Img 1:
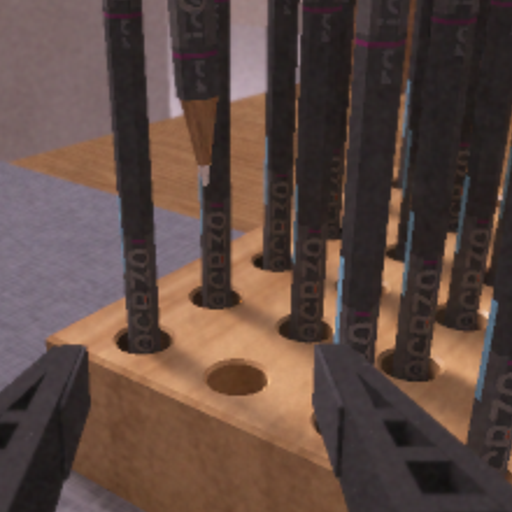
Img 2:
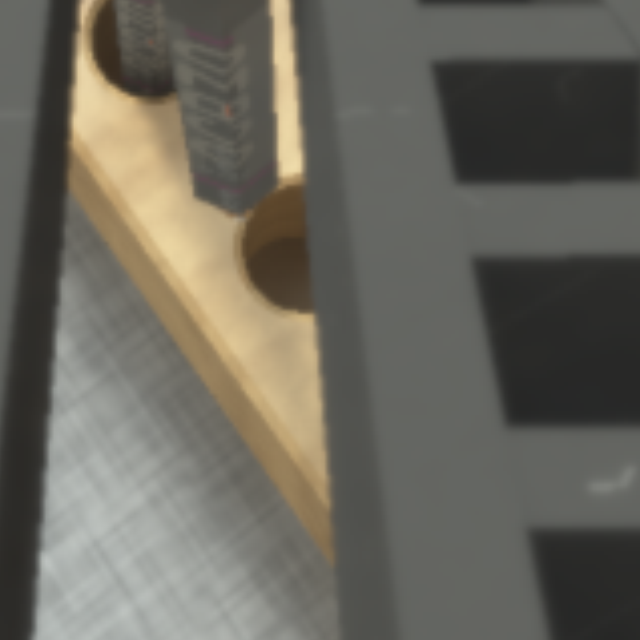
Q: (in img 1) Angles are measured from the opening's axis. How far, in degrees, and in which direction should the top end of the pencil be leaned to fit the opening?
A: 3° to the right
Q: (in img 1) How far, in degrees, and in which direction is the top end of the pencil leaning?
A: 3° to the left
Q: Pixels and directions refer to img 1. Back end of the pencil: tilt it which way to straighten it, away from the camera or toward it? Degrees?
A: Toward the camera, 3°
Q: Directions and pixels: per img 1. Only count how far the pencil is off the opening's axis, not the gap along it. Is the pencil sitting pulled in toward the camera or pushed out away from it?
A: Pulled in toward the camera, 8.6 mm.
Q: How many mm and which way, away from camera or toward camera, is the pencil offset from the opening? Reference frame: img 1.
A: 8.6 mm toward the camera.
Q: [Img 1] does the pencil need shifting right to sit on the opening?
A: yes
